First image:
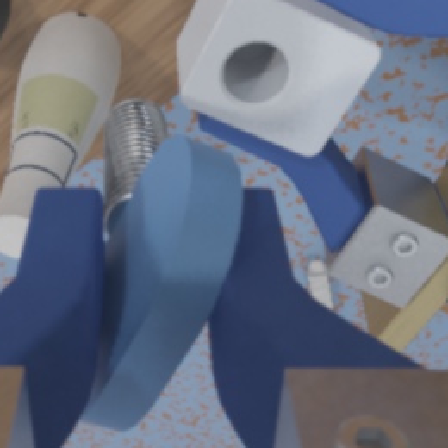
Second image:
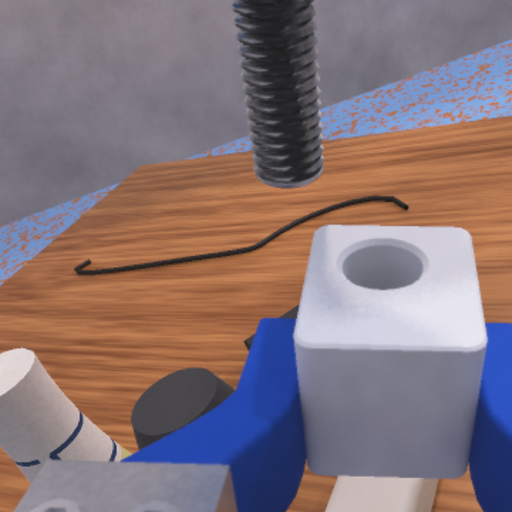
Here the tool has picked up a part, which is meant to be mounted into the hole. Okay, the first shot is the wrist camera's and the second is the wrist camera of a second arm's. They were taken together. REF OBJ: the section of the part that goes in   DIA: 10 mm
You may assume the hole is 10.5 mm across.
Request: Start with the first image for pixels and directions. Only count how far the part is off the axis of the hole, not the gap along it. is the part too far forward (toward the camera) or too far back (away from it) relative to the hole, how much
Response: too far back, 3.9 mm
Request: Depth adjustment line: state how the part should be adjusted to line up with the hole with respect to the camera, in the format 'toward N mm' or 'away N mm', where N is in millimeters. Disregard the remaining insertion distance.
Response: toward 3.9 mm
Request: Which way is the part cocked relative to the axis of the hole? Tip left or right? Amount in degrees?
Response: left, 3 deg
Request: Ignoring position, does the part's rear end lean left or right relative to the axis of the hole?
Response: right
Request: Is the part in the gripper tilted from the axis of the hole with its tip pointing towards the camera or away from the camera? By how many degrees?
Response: towards, 1 deg
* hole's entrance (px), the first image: (256, 75)
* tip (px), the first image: (135, 125)
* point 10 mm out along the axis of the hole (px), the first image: (263, 102)
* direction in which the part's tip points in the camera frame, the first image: [-0.03, -0.56, 0.83]
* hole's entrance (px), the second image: (382, 262)
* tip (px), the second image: (289, 171)
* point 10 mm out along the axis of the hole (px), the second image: (383, 191)
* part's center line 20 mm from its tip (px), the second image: (275, 19)
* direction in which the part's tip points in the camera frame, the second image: [0.00, 0.72, 0.69]
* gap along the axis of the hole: 5.1 mm
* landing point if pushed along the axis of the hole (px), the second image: (292, 204)
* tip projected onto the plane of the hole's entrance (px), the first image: (136, 110)
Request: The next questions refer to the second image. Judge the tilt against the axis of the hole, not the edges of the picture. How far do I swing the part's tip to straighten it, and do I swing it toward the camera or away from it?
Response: 3°, toward the camera
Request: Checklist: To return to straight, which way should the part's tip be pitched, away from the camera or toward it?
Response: The tip should be pitched 3° toward the camera.
